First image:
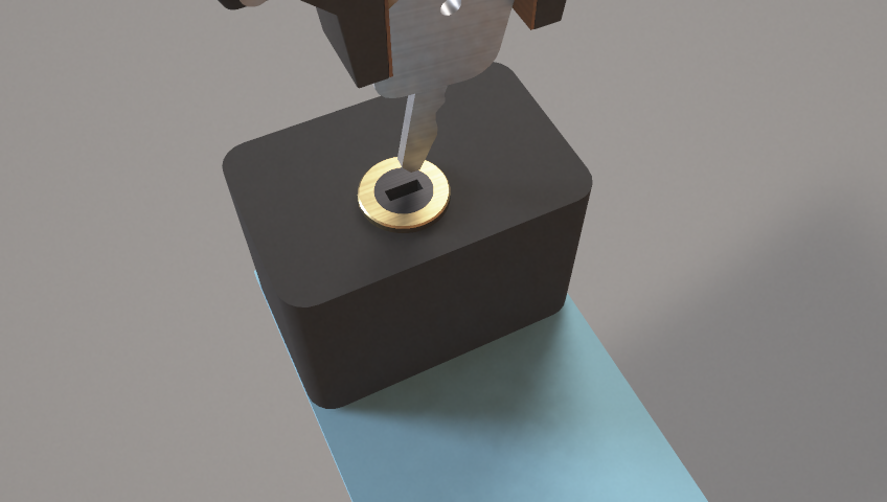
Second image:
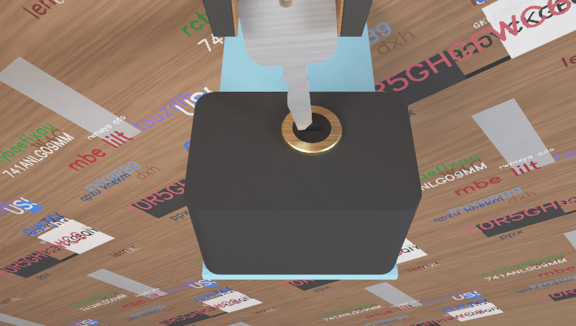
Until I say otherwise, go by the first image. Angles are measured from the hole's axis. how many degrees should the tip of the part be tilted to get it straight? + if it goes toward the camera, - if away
+4°
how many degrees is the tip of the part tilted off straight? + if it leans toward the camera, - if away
-4°
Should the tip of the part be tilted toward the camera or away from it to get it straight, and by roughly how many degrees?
Toward the camera, 4°
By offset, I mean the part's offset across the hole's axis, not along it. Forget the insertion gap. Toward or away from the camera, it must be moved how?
Toward the camera
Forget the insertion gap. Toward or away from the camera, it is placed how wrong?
Too far away from the camera
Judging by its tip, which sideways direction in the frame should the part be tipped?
Right
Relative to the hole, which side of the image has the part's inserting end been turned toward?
Left
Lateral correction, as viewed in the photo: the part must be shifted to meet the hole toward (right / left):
Left
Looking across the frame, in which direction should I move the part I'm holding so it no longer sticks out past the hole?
To the left.
